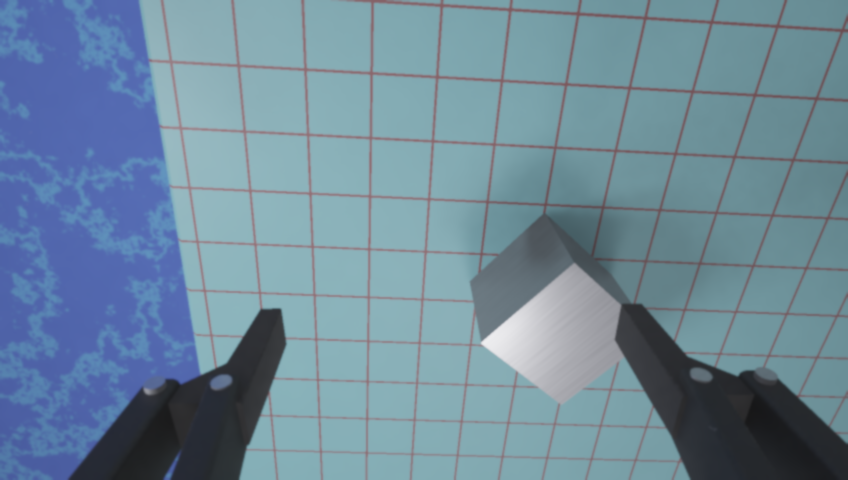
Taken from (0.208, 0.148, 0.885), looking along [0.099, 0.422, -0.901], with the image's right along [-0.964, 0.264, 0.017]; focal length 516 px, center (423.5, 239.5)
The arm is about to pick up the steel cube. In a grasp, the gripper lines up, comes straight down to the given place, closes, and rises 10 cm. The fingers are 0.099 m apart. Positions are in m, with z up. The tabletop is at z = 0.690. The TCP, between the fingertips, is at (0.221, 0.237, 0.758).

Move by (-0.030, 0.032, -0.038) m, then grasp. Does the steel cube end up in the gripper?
Yes

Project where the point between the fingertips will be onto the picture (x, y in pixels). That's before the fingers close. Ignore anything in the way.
(540, 316)
